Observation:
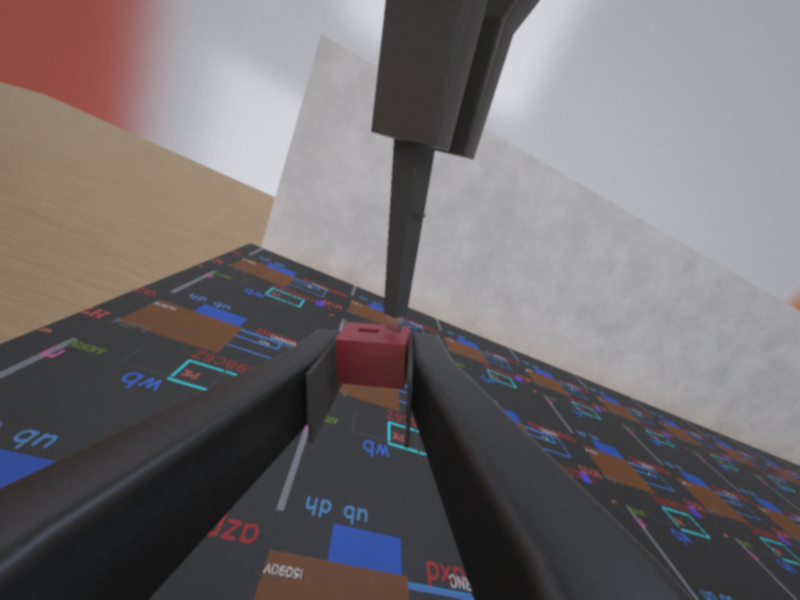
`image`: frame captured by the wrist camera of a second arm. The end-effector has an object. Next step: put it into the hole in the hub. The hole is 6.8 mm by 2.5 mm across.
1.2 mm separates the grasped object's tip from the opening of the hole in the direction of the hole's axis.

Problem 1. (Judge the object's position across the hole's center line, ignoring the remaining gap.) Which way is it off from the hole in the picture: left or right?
Right
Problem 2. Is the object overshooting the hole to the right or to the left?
right
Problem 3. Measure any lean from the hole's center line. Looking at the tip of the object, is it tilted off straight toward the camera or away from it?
Toward
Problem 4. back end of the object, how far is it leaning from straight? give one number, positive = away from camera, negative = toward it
+6°
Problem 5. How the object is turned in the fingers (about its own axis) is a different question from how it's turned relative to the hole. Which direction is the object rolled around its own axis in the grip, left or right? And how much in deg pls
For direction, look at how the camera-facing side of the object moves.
18° left
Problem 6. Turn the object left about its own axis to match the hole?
No
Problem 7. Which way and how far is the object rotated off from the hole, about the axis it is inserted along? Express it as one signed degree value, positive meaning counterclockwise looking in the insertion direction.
-42°
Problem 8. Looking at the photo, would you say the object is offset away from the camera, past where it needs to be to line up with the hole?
No
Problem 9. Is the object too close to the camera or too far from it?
Too close
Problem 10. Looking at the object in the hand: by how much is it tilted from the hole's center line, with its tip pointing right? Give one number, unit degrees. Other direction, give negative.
-6
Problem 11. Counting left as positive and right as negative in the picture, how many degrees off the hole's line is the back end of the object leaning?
-6°
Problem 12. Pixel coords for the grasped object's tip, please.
x=393, y=330
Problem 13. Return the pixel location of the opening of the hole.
x=368, y=330
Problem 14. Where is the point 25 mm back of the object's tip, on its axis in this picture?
x=402, y=251
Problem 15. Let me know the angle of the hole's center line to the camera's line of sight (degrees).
64
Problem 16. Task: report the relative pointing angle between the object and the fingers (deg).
16
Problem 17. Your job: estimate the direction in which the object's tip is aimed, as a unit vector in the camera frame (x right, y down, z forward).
[-0.12, 0.97, 0.22]
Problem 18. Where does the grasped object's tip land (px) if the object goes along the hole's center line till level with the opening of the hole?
x=393, y=333
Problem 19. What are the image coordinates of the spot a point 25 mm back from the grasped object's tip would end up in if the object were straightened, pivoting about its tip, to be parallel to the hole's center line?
x=393, y=252
